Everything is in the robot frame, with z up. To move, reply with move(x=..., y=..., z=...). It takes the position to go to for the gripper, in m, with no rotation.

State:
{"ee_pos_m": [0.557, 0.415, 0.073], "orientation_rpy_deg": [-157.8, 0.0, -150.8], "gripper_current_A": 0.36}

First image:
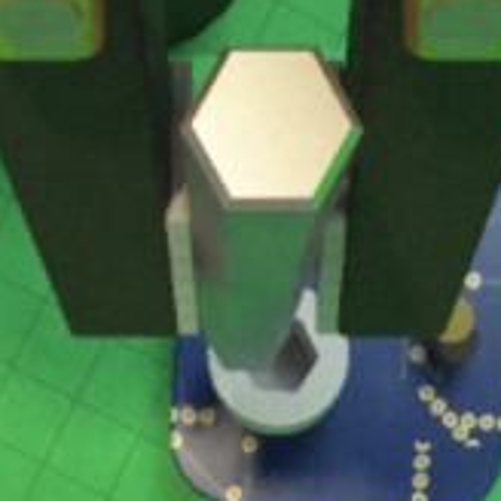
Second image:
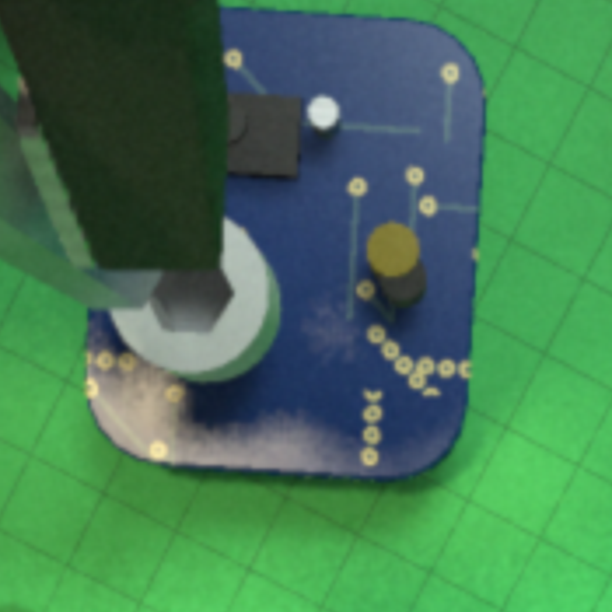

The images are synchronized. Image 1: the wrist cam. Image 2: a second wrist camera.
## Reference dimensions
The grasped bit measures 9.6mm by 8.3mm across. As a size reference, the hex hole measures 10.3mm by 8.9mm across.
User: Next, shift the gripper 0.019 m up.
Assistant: move(x=0.557, y=0.415, z=0.092)
